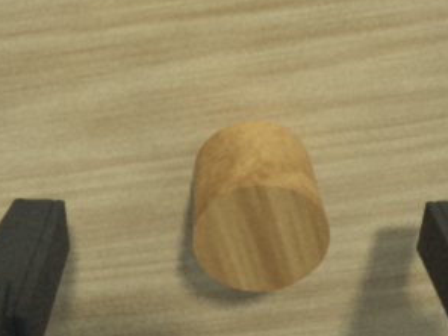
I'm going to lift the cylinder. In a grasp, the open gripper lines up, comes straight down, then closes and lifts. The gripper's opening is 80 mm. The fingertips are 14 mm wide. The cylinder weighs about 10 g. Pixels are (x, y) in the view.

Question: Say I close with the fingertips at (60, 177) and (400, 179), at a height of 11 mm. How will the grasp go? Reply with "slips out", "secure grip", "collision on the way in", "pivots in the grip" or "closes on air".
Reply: secure grip
